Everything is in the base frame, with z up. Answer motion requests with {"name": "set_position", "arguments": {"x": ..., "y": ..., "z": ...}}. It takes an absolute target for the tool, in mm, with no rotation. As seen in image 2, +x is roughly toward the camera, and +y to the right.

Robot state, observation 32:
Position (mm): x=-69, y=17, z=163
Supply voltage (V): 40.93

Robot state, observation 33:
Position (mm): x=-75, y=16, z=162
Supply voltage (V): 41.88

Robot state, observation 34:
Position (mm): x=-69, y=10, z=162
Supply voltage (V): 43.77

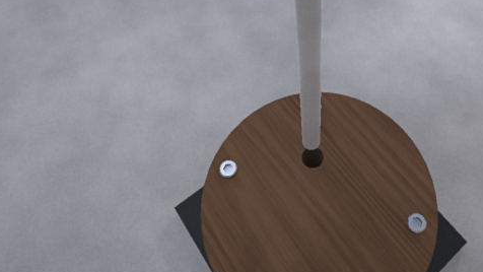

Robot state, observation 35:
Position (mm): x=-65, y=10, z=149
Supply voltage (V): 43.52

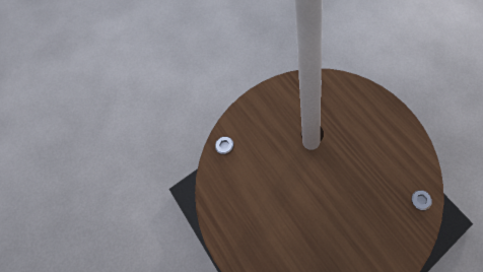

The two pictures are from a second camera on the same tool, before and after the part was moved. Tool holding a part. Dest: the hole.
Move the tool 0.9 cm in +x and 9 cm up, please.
{"name": "set_position", "arguments": {"x": -56, "y": 10, "z": 239}}

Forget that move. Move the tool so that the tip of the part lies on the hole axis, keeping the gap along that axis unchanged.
{"name": "set_position", "arguments": {"x": -69, "y": 11, "z": 149}}

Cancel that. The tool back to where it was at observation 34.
{"name": "set_position", "arguments": {"x": -69, "y": 10, "z": 162}}
